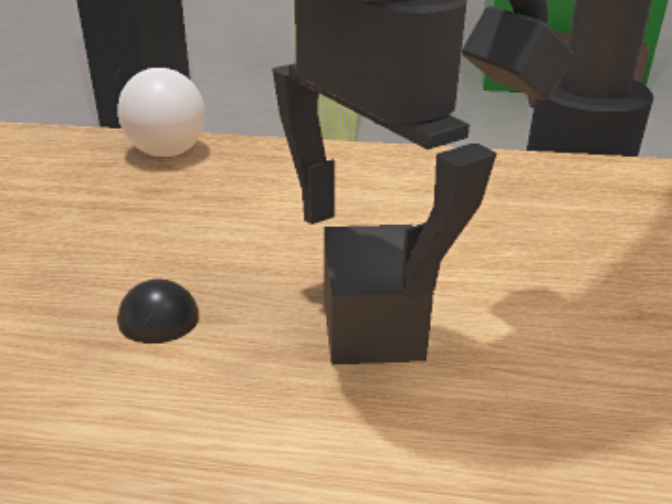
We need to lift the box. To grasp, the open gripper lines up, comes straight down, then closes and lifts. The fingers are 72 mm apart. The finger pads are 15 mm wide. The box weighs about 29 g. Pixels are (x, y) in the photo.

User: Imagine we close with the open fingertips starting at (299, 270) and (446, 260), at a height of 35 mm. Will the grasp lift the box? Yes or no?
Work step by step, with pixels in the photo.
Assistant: Way in: clear.
The fingers overlap it by 5 mm from their tips.
Width at the pads: 46 mm
Once gripped, the pads press on it head-on.
Weight: about 29 g
Center of mass: (373, 291), 1 mm horizontally from the middle of where it's gripped
The pads can hold that.
Answer: Yes
